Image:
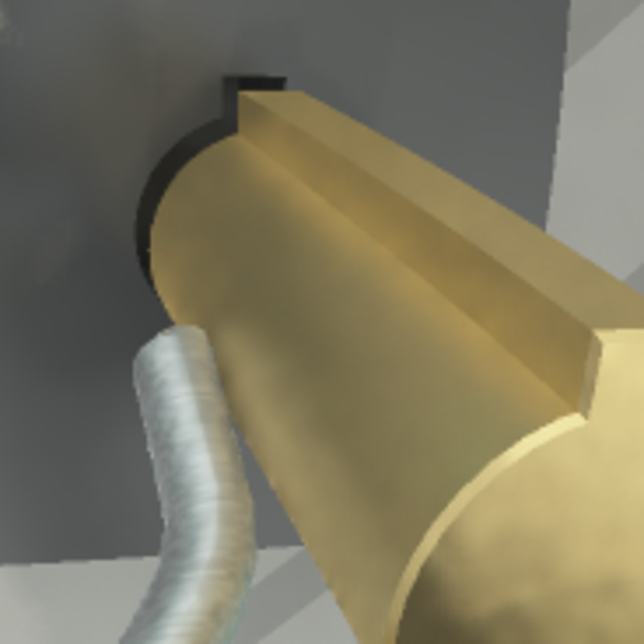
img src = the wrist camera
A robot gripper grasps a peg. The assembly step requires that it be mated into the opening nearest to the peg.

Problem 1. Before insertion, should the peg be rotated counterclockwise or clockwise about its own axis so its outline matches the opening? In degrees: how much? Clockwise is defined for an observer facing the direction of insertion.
clockwise, 1°
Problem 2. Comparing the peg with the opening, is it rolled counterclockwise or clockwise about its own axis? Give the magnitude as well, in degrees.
counterclockwise, 1°
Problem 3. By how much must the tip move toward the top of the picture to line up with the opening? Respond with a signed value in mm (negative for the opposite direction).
0.3
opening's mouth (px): (248, 227)
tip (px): (262, 243)
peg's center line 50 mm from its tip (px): (463, 461)
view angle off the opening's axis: 24°
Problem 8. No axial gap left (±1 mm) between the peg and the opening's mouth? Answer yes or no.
no
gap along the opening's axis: 5.3 mm
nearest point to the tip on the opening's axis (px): (261, 241)
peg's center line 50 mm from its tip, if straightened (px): (463, 461)
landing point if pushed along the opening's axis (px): (249, 229)
